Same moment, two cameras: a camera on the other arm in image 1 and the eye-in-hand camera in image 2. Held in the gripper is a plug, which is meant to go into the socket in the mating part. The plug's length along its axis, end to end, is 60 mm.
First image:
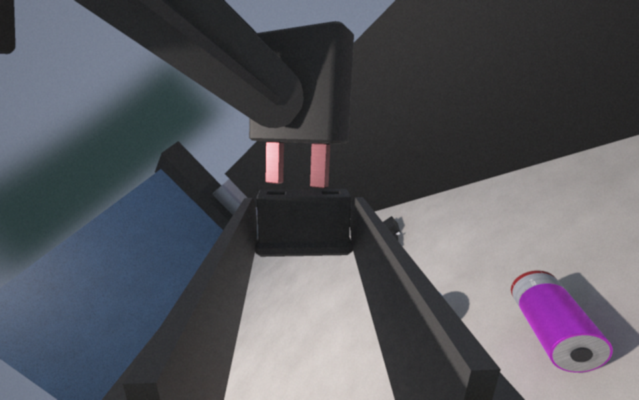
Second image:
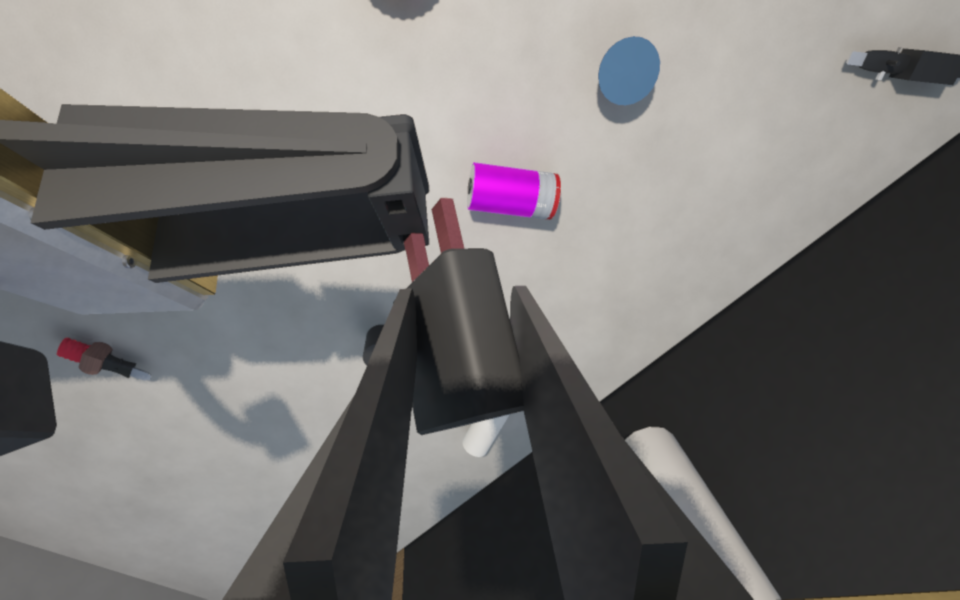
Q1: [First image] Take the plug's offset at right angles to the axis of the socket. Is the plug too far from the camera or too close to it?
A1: Too far from the camera, by 7.6 mm.
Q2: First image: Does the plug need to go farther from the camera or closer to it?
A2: Closer to the camera, by 7.6 mm.
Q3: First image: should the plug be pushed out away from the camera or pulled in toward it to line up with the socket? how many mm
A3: pulled in toward the camera, 7.6 mm
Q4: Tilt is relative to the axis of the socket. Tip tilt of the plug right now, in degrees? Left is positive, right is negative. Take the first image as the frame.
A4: +2°
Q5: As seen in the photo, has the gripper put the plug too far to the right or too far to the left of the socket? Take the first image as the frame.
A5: It has put it too far to the left.
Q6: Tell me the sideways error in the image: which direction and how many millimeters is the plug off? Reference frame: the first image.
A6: Left, 3.2 mm
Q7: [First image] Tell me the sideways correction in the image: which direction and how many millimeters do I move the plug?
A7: Right, 3.2 mm
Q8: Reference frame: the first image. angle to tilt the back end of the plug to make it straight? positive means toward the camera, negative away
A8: +7°
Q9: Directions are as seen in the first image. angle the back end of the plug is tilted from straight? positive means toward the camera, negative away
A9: -7°
